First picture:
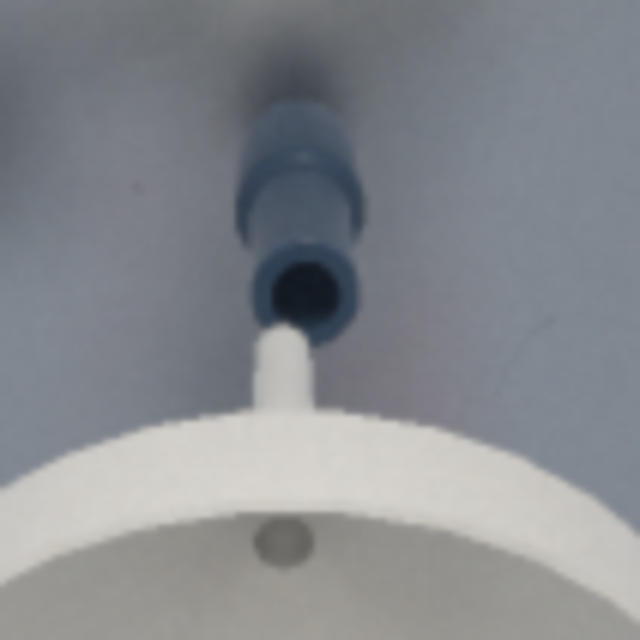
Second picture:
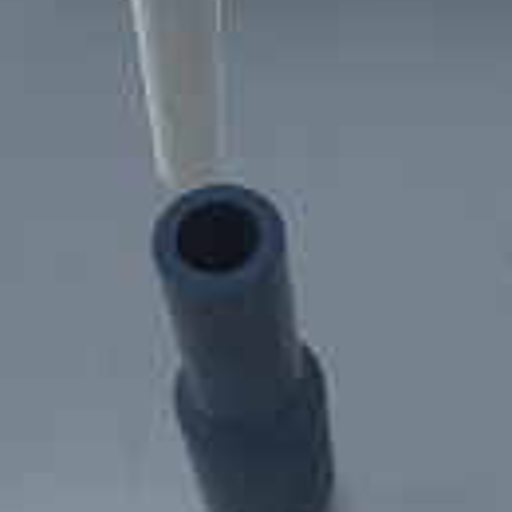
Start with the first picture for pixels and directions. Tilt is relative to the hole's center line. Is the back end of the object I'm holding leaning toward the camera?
No.

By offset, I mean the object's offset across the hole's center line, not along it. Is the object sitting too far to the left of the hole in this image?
Yes
